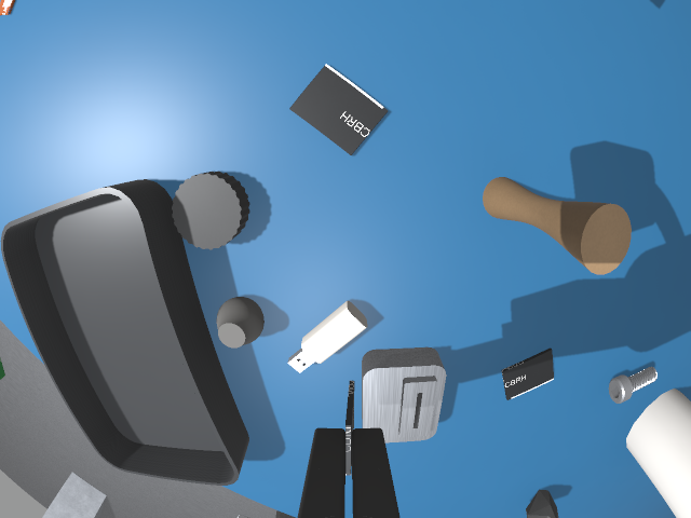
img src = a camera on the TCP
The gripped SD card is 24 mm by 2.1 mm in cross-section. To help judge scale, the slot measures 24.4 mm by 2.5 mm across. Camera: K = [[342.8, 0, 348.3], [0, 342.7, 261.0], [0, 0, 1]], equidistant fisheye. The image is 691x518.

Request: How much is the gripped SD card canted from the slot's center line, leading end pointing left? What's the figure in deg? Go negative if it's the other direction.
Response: -1
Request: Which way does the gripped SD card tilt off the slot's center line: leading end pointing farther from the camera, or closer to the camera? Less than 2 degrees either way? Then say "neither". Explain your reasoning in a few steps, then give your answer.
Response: If it were straight, the gripped SD card would be seen about 42° from end-on
It's seen about 33° from end-on
Its back end leans 42 - 33 = 9° closer to the camera, so its leading end points farther from the camera
Final answer: farther
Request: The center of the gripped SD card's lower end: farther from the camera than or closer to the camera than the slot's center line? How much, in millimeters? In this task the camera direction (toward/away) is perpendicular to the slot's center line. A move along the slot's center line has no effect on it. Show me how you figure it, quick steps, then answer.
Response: Leading end at (351, 404), slot at (417, 411)
Gap along the axis ≈ 11.4 mm
Pushed straight in, it lands at (351, 387)
Its miss has a component of 32.8 px closer to the camera
Scale that way ≈ 1.54 px/mm
Offset = 32.8 / 1.54 = 21.3 mm
Final answer: closer, 21.3 mm
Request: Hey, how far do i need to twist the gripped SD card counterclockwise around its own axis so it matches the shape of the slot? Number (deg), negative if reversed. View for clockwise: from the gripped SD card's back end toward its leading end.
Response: 1
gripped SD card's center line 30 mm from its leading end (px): (348, 448)
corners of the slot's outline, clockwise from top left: (417, 393), (422, 392), (417, 428), (413, 428)
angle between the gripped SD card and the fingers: 9 degrees
